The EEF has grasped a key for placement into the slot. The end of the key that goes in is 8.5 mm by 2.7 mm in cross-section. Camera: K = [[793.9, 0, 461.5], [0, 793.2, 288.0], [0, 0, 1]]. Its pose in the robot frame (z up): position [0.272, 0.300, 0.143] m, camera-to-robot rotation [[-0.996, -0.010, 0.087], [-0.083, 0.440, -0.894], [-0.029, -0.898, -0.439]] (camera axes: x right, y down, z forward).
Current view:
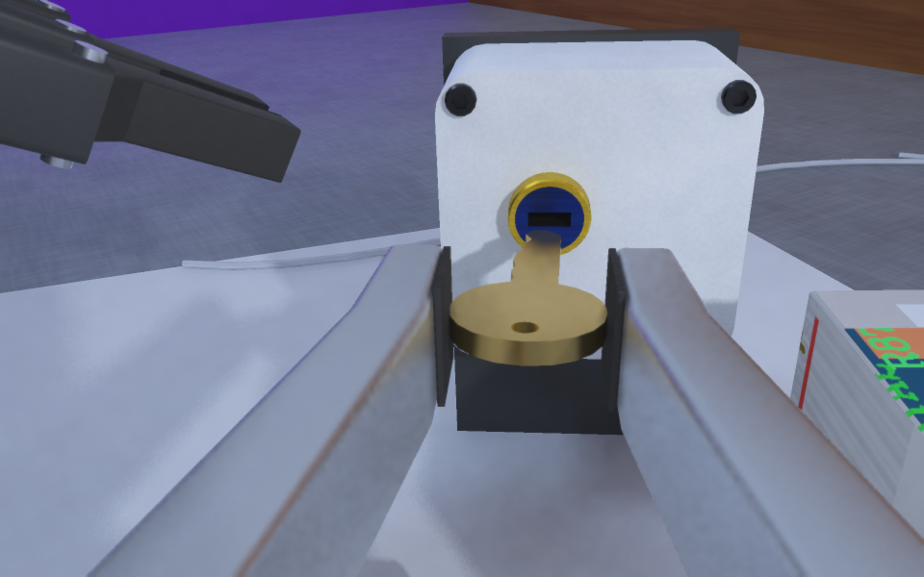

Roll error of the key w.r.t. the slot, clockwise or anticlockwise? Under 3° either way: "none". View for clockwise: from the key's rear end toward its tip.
none
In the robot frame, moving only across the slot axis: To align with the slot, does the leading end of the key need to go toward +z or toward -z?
+z
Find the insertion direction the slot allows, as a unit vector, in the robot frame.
[0.00, -1.00, 0.00]
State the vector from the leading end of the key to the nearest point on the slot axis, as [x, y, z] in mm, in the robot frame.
[-2.0, 0.0, 0.7]
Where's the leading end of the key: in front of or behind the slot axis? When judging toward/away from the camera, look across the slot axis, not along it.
Behind
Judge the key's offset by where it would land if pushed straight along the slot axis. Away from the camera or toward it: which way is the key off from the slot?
away
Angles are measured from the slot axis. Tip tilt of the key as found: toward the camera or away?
As found, the tip is tilted 5° away from the camera.
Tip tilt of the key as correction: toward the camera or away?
As correction, the tip should be tilted 5° toward the camera.
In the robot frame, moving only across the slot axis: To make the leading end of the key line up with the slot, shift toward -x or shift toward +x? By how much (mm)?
-x, 2 mm
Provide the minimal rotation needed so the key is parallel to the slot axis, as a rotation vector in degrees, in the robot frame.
[-5, 0, 3]
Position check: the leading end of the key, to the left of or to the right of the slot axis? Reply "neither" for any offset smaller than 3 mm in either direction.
neither
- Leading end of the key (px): [540, 236]
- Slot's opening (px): [549, 219]
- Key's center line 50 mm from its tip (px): [524, 339]
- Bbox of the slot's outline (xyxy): [527, 212, 571, 226]
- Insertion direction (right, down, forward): [0.08, -0.44, 0.89]
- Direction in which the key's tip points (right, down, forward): [0.13, -0.35, 0.93]
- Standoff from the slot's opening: 8 mm
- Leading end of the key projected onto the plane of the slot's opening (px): [539, 222]
